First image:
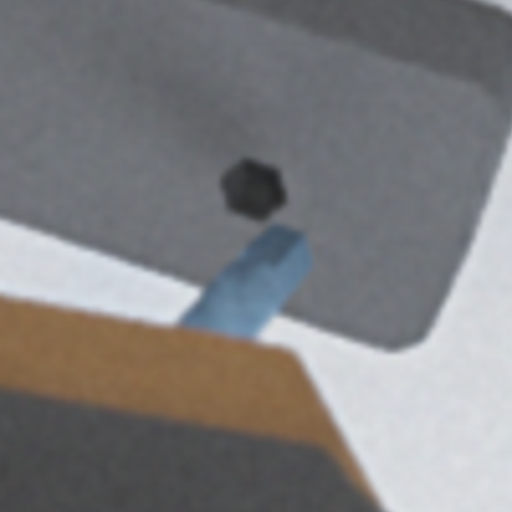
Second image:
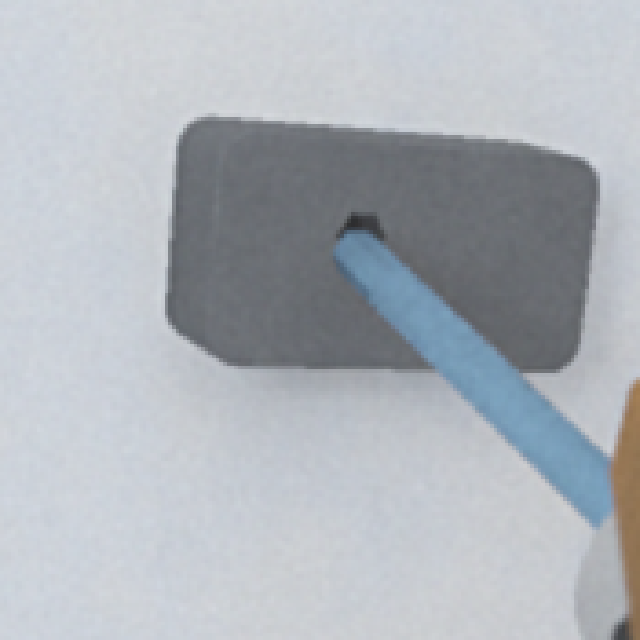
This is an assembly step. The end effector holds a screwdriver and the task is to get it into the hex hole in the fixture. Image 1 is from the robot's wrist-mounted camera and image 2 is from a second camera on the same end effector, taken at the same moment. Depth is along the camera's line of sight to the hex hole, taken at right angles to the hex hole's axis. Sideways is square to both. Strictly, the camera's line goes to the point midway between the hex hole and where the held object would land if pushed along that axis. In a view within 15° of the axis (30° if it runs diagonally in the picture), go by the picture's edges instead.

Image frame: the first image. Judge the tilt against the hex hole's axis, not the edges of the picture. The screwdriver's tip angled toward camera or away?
away
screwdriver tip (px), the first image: (282, 253)
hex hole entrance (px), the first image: (253, 190)
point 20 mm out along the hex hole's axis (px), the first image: (175, 317)
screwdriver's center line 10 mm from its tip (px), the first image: (249, 291)
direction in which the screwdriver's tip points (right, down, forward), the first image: [0.40, -0.34, 0.85]
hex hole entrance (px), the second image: (361, 237)
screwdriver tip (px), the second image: (353, 252)
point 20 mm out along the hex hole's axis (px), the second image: (448, 272)
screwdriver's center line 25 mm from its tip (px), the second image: (464, 359)
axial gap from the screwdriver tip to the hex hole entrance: 8.0 mm
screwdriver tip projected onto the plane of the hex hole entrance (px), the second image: (321, 238)
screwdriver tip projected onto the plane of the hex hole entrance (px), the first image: (310, 204)
